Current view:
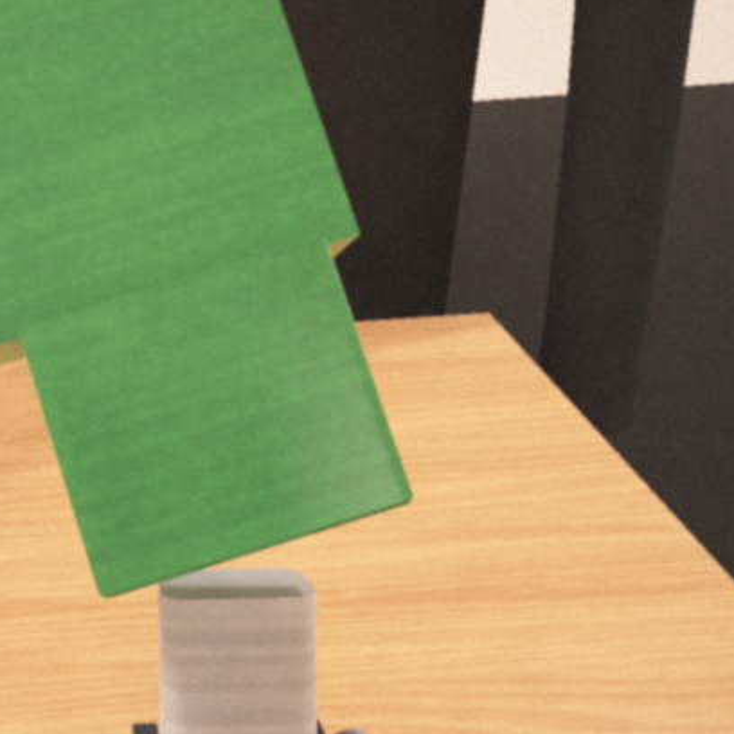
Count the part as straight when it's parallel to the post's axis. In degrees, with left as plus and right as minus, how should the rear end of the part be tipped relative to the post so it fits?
-17.2°

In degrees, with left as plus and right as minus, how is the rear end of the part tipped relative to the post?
+17.2°

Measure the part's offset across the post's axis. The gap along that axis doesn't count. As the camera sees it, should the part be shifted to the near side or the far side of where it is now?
the far side

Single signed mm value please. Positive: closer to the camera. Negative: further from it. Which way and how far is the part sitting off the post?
9

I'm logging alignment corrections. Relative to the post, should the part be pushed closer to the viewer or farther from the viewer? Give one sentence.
It should be pushed farther from the viewer.

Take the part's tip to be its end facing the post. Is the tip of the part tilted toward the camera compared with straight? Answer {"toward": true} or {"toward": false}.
{"toward": true}

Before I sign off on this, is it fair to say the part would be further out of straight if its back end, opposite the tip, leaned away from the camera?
Yes

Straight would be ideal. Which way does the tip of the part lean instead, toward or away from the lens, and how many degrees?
Toward the lens, 8.5°
